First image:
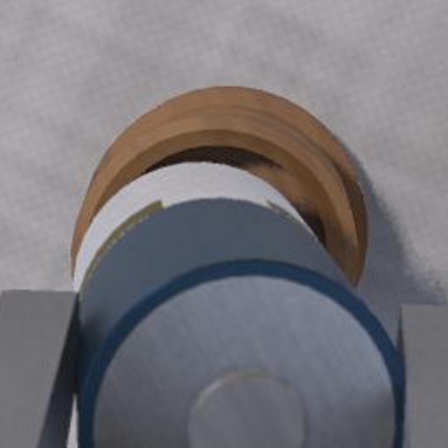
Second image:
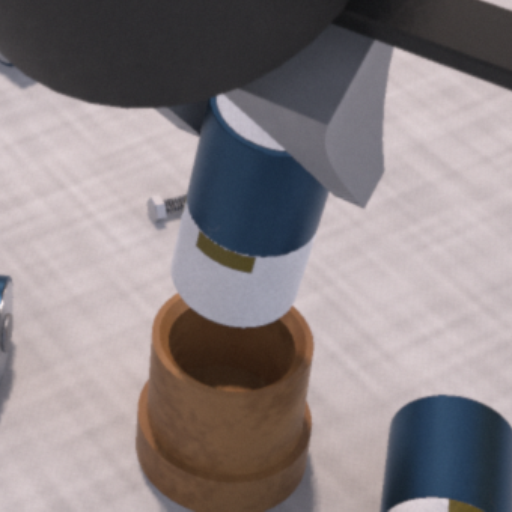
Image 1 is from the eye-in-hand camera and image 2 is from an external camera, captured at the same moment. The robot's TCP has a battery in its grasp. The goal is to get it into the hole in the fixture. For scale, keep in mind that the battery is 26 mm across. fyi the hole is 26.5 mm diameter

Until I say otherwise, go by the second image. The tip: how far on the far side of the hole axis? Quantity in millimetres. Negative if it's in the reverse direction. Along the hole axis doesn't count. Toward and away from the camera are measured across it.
0.5
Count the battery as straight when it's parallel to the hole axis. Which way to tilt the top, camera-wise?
Away from the camera.
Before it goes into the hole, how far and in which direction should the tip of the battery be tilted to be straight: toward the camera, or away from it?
7° toward the camera
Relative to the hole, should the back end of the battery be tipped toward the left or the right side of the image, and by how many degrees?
Toward the left side, 6 degrees
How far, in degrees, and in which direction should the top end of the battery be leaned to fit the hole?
6° to the left
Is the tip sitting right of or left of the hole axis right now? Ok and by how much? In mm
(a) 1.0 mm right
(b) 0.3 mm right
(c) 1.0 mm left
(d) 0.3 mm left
c
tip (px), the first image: (196, 282)
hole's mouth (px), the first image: (215, 259)
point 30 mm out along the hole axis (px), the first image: (199, 304)
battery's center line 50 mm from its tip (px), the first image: (246, 425)
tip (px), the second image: (234, 276)
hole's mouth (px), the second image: (232, 337)
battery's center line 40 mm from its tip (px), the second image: (270, 142)
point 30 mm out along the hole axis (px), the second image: (243, 230)
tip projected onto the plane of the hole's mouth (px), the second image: (227, 335)
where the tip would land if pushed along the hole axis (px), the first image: (205, 259)
